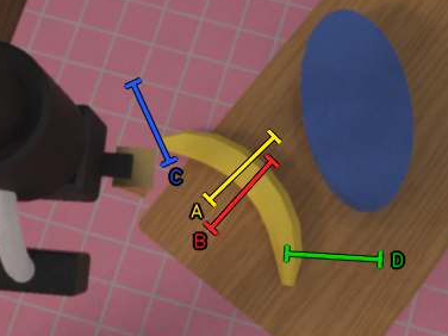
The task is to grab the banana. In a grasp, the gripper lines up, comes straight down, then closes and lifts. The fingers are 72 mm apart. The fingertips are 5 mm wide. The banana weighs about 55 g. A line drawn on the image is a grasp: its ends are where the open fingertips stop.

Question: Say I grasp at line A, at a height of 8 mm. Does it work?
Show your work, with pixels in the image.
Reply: Open fingertips: (209, 199) and (274, 136)
Way in: clear.
The fingers overlap it by 15 mm from their tips.
Width at the pads: 26 mm
Once gripped, the pads press on it head-on.
Weight: about 55 g
Center of mass: (248, 187), 17 mm horizontally from the middle of where it's gripped
The pads can hold that.
Answer: Yes
